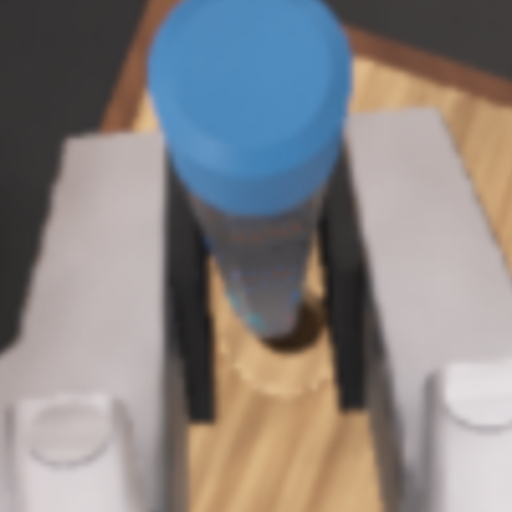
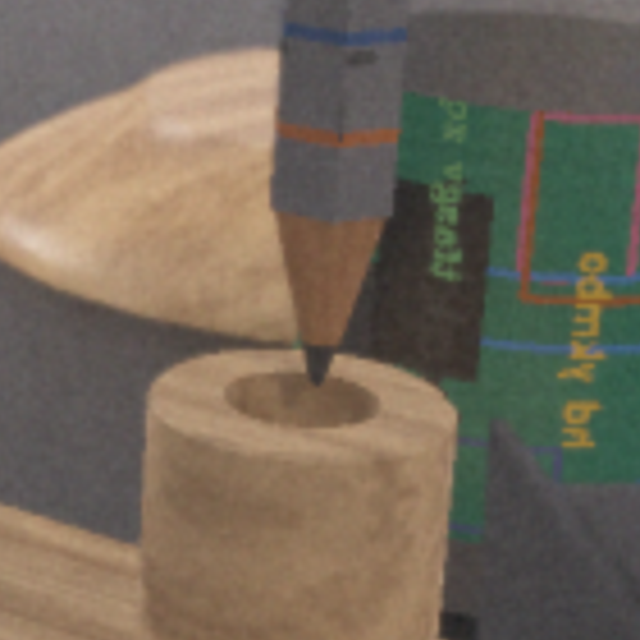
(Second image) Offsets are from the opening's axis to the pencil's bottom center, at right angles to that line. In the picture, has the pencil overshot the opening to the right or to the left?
It has overshot to the right.
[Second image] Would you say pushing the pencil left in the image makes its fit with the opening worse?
No
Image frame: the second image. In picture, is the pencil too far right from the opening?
Yes
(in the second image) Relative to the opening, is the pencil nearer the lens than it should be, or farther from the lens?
Farther
